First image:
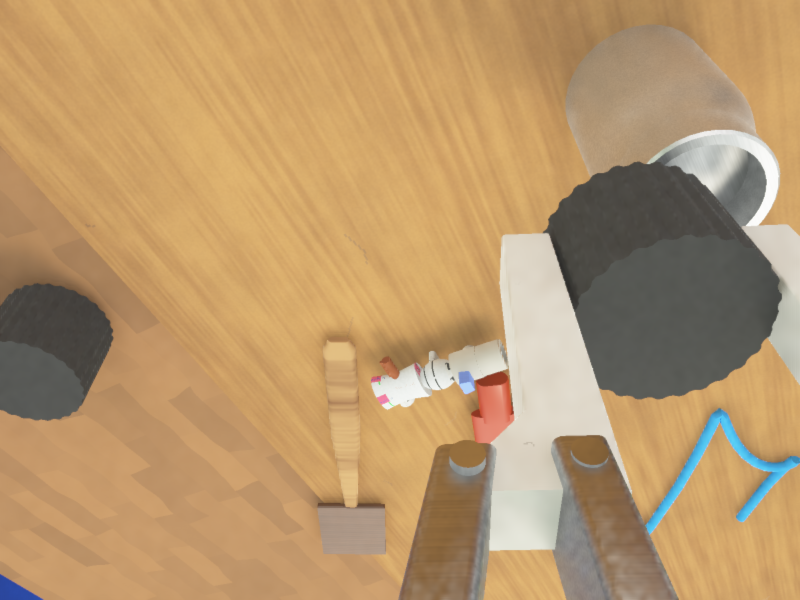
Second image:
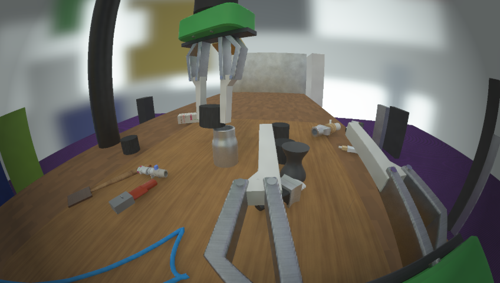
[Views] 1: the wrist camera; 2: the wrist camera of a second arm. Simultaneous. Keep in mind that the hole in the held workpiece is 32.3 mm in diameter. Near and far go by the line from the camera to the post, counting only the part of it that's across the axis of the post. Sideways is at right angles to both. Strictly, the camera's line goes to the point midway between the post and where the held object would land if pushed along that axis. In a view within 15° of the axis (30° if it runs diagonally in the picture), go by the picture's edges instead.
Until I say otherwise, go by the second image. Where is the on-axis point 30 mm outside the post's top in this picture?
[222, 106]
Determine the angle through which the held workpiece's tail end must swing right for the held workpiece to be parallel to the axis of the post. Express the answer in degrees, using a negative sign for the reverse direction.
-4
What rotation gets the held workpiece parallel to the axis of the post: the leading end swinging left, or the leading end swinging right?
right
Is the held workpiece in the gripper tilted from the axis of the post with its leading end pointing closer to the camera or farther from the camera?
closer
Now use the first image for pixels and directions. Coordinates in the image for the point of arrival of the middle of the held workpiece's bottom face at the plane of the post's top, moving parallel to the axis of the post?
[623, 233]
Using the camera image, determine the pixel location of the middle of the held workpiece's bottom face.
[627, 242]
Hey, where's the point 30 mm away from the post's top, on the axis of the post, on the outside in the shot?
[759, 292]
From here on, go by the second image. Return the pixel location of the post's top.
[223, 127]
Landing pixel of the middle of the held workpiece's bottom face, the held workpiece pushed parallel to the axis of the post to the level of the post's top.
[212, 127]
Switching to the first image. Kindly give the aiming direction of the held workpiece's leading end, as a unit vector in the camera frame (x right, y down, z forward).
[-0.01, -0.59, 0.81]
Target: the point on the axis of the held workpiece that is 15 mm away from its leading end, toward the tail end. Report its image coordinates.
[650, 283]
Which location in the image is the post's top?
[701, 200]
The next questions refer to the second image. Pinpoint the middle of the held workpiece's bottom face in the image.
[212, 125]
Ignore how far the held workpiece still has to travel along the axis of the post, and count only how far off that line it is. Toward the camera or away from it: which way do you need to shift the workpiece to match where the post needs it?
Toward
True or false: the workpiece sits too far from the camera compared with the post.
True
